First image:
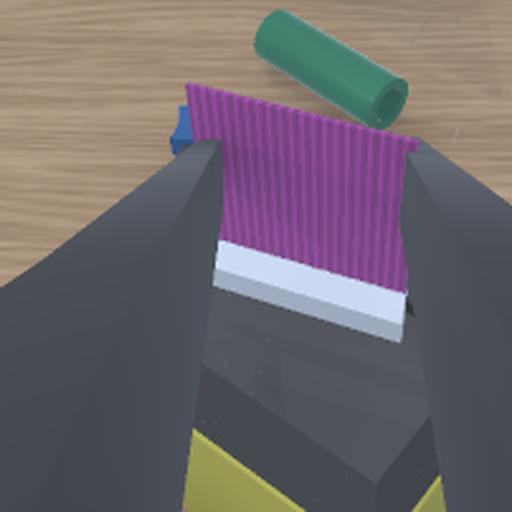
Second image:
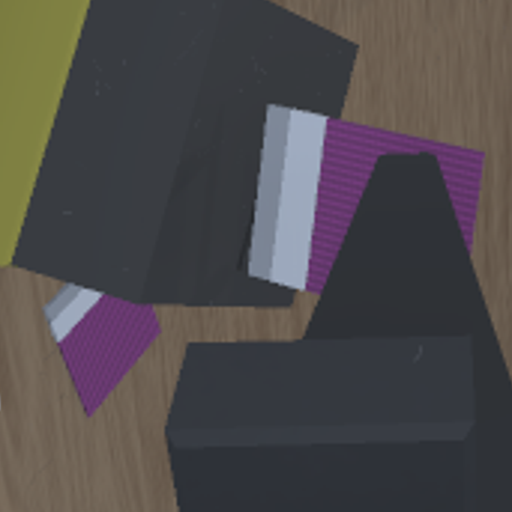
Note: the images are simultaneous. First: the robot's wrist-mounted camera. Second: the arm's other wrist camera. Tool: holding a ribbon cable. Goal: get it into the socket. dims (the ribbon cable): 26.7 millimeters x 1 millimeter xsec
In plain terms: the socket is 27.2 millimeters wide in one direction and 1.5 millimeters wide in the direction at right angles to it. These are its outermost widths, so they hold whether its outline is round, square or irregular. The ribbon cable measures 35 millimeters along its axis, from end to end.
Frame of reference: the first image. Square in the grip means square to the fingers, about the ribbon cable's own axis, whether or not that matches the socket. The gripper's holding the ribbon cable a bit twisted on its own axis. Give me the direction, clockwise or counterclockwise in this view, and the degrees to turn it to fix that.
Counterclockwise, 22°
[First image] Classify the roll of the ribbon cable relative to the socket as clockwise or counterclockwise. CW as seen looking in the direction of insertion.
counterclockwise
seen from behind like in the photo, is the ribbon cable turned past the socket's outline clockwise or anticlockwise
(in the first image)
anticlockwise
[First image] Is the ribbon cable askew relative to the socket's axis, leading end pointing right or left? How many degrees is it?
left, 1°
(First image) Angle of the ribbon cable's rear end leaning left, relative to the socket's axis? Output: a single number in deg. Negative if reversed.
-1
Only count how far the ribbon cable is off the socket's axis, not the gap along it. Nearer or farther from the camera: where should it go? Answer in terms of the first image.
farther
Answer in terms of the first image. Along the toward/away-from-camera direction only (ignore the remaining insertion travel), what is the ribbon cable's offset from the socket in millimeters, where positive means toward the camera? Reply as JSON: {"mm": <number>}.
{"mm": 11}
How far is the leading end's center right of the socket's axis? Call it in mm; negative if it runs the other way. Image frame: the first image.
-8
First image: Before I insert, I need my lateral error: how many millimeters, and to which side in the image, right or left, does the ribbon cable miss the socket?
8 mm, left
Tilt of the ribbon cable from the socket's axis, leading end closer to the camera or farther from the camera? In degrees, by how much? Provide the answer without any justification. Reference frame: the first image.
closer, 1°
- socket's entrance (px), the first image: (364,280)
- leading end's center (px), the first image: (305,310)
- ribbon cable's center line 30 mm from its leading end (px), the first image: (299,146)
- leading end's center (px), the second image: (259,189)
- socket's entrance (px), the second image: (261,187)
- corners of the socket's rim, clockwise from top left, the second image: (280,106), (285,108), (242,268), (237,268)
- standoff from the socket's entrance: 8 mm
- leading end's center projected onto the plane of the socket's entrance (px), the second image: (217,179)
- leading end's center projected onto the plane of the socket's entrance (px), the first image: (307,343)
